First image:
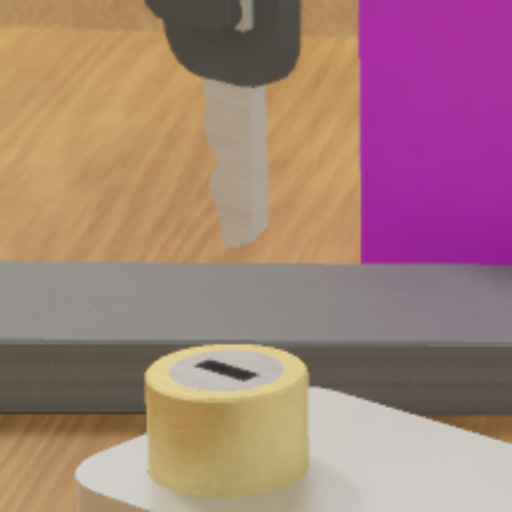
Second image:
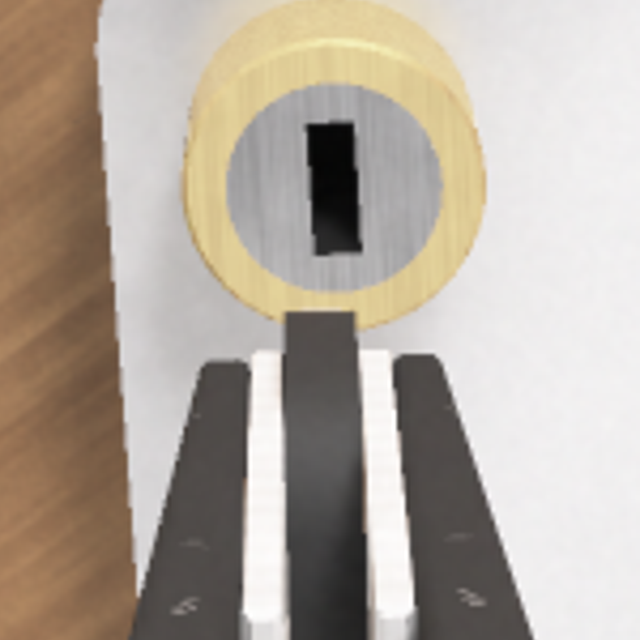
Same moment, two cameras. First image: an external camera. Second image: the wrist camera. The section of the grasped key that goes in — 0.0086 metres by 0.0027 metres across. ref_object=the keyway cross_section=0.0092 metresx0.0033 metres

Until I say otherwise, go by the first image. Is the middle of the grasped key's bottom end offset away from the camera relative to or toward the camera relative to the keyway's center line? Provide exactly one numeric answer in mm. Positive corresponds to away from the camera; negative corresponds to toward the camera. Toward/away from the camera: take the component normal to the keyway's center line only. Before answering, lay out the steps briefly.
The first image: tip at (236, 243), keyway at (226, 370)
The second image: tip at (319, 330), keyway at (334, 188)
Let g be the gap along the axis, d the offset away from the first image's camera, and s the offset to the right in the first image
s ≈ 1.6 mm
In the first image it looks 15.8 mm out along the axis: 0.94 g + 0.35 d = 15.8
In the second image it looks 8.5 mm out along the axis: 0.28 g - 0.68 d + 0.68 s = 8.5
Solving: g = 18.1 mm, d = -3.4 mm
So: -3.4

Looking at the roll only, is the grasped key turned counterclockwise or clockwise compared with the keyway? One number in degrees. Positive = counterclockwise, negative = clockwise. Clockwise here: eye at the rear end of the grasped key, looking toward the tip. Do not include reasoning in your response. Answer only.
-2
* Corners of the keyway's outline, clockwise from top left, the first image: (191, 366), (209, 359), (262, 375), (244, 382)
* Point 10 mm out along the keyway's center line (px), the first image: (224, 296)
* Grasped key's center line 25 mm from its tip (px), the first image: (231, 48)
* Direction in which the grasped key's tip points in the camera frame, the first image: [-0.03, 0.95, 0.31]
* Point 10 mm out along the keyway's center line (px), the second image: (336, 232)
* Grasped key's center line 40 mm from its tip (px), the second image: (328, 608)
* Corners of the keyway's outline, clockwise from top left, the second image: (305, 123), (354, 120), (362, 252), (313, 255)
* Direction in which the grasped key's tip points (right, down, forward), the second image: [0.01, -0.18, 0.98]
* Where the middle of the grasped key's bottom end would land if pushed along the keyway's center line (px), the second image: (317, 241)
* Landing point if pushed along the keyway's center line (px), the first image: (239, 379)
